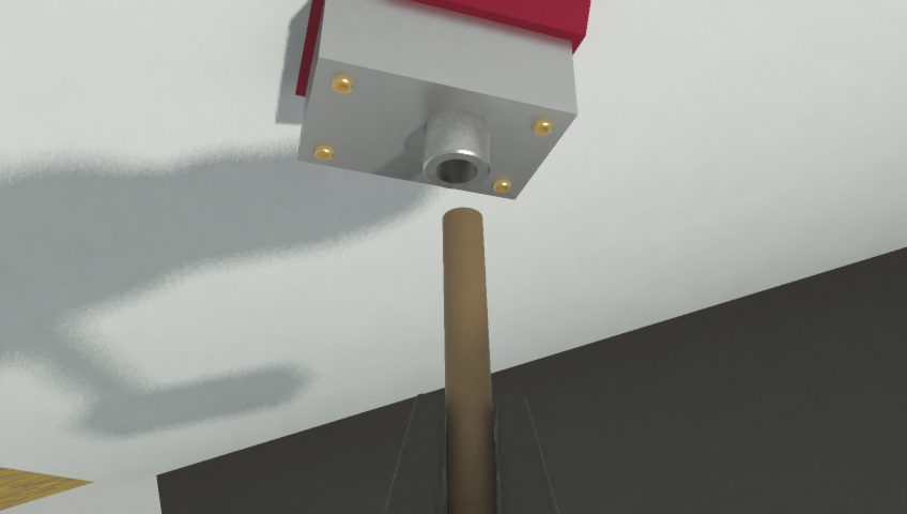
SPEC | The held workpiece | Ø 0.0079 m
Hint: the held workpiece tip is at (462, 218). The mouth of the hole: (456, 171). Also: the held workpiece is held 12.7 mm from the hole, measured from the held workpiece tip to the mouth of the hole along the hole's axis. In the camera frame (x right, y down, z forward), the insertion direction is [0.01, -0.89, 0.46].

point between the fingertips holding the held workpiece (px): (470, 419)
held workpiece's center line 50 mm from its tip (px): (471, 479)
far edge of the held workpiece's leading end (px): (462, 230)
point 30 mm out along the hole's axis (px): (455, 305)
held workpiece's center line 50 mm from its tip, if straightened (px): (461, 483)
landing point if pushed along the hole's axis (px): (462, 165)

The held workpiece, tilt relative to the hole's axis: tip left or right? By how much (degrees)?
left, 2 degrees

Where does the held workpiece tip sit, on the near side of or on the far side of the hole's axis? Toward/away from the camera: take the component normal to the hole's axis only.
near side

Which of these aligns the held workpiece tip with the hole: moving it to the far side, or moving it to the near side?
far side

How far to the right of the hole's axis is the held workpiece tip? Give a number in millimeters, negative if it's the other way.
1

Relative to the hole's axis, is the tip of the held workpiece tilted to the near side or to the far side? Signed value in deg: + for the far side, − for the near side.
3
